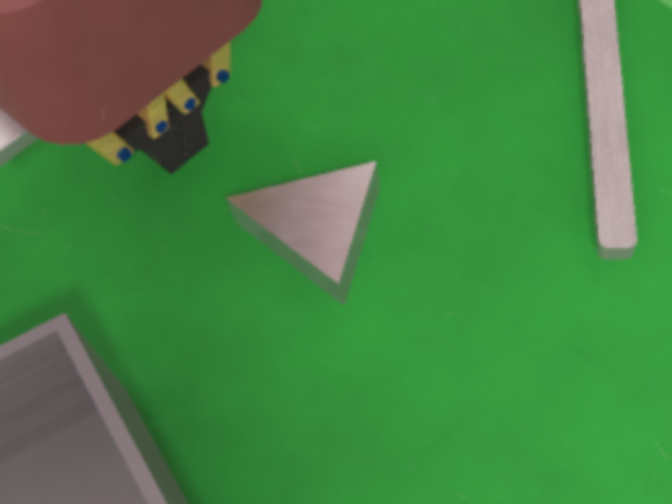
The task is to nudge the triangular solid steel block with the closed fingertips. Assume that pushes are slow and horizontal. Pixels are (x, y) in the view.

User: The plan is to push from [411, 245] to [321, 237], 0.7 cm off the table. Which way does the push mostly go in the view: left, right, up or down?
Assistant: left

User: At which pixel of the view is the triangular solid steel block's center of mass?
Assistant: [317, 225]

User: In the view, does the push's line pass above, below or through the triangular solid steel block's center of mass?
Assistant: Below it

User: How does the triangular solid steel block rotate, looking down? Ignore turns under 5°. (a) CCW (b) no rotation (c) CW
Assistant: c
